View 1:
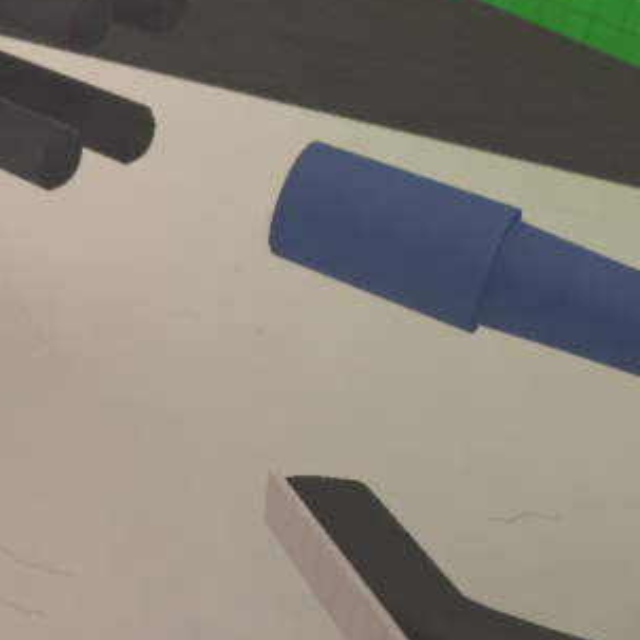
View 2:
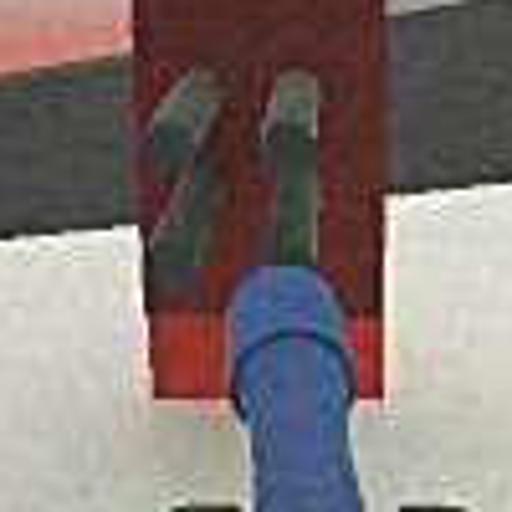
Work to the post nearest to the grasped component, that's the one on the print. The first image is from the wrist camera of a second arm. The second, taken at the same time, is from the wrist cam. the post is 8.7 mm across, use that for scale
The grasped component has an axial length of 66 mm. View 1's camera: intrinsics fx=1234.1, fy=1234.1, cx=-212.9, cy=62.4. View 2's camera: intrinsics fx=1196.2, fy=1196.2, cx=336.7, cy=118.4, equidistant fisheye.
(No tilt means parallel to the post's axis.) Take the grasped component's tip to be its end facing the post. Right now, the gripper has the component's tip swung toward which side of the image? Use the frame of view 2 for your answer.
Left
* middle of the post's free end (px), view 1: [142, 138]
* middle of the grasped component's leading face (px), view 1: [294, 197]
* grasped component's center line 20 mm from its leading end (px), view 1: [465, 260]
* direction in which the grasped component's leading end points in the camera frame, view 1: [-0.75, -0.30, 0.59]
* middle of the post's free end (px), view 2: [287, 266]
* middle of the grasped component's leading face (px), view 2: [283, 316]
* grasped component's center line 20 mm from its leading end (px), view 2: [291, 376]
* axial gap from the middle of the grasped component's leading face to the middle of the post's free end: 0.0215 m
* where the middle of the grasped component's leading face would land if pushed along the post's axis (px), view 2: [289, 265]
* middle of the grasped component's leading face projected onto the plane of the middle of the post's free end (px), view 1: [144, 137]
